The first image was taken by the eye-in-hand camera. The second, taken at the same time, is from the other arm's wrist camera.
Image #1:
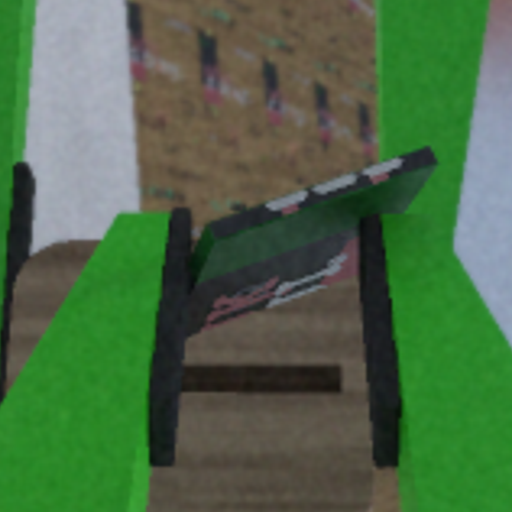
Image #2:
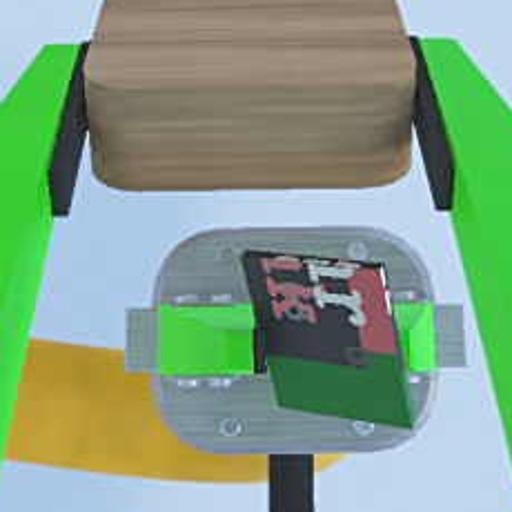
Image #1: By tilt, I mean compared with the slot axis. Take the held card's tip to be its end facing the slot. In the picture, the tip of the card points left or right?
left
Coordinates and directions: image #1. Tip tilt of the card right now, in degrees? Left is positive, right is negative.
+11°
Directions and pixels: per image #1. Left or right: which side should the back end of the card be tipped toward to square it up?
Left
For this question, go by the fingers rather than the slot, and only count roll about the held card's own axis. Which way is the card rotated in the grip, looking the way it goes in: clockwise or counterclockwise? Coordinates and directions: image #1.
counterclockwise
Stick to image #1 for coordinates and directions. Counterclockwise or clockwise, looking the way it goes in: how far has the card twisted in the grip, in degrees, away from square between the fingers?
counterclockwise, 24 degrees
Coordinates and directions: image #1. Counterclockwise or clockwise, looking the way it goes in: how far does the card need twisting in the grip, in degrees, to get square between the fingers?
clockwise, 24 degrees
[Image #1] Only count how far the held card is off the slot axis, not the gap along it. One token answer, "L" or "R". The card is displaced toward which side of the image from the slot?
R
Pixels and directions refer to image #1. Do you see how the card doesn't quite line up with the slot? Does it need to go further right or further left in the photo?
It needs to go further left.
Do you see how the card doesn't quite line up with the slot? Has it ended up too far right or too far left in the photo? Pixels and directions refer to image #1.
It's ended up too far right.
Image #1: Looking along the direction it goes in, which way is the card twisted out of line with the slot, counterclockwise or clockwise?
It's twisted 24° counterclockwise out of line.
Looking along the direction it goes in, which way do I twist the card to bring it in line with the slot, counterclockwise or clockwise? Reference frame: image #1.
Twist it 24° clockwise.
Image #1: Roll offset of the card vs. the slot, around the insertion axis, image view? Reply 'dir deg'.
ccw 24
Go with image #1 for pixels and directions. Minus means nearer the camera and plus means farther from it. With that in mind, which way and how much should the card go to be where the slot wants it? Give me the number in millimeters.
-2 mm
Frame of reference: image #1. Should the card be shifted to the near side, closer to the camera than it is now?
Yes
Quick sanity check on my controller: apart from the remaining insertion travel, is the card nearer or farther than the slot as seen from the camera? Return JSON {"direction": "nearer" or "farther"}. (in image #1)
{"direction": "farther"}
